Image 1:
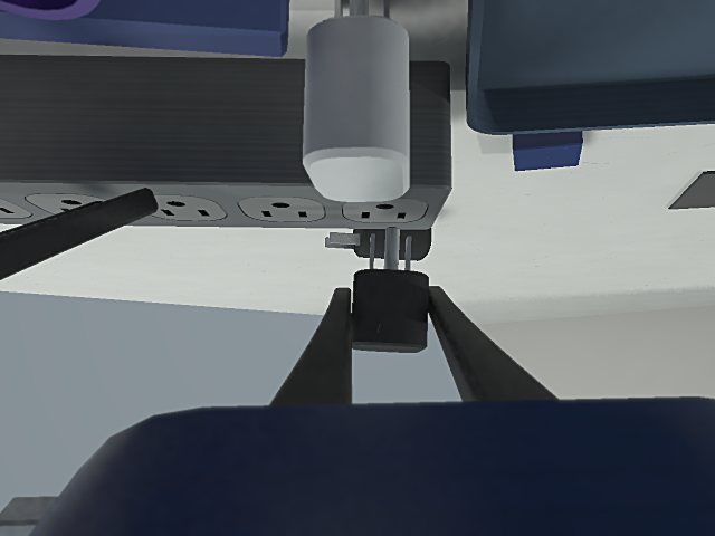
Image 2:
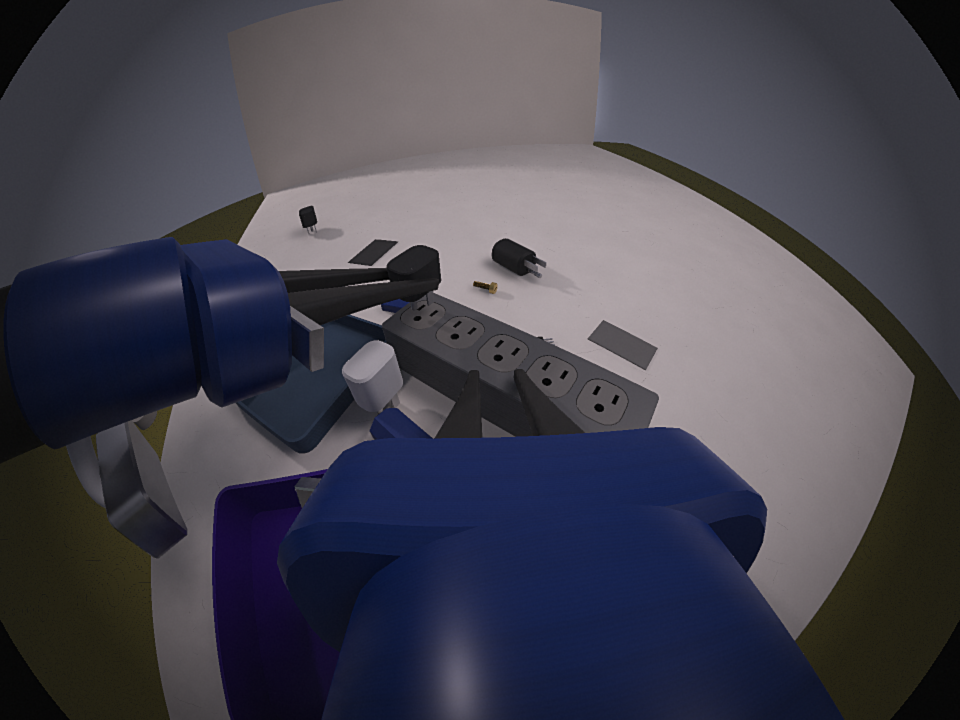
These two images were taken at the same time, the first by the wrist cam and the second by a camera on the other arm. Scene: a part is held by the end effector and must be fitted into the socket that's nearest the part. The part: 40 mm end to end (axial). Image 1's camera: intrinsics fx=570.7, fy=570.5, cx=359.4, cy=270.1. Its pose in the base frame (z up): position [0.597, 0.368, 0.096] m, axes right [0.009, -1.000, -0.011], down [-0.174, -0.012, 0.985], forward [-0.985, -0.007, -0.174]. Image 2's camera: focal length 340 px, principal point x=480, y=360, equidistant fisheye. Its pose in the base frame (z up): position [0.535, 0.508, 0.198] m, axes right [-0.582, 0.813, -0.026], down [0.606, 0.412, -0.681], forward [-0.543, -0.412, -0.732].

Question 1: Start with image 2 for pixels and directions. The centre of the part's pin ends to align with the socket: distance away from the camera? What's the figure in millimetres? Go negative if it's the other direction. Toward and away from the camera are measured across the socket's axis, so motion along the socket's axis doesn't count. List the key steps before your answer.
Image 2: tip at x=420, y=304, socket at x=422, y=314
Image 1: tip at x=391, y=232, socket at x=384, y=211
Let g be the gap along the axis, d the offset away from image 2's camera, and s the offset to the right in image 2
s ≈ -0.8 mm
In image 2 it looks 7.4 mm out along the axis: 0.78 g + 0.62 d = 7.4
In image 1 it looks 2.6 mm across the axis (right is positive): 0.72 d - 0.69 s = 2.6
Solving: g = 7.2 mm, d = 2.8 mm
Final answer: -2.8
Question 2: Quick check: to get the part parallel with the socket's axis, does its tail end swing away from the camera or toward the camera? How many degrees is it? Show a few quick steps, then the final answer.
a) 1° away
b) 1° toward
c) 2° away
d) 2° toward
Tip at x=420, y=304
30 mm back along its center line: x=414, y=270
If it were straight, that would be at x=414, y=269
The difference has a component of 1.0 px toward the camera
At about 0.75 px/mm, that's 1.0 / 0.75 = 1.3 mm
Its tail end leans asin(1.3 / 30) = 2° that way, so its tip points away from the camera
Final answer: c
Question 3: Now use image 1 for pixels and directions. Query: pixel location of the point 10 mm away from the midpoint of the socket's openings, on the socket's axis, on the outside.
x=384, y=239
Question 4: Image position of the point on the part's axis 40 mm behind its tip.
x=386, y=349
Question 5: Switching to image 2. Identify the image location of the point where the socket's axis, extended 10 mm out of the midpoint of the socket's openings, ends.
x=420, y=303
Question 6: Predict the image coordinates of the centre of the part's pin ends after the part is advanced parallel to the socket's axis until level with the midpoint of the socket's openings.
x=421, y=312
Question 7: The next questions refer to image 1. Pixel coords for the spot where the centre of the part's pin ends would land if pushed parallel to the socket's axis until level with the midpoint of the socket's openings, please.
x=391, y=212
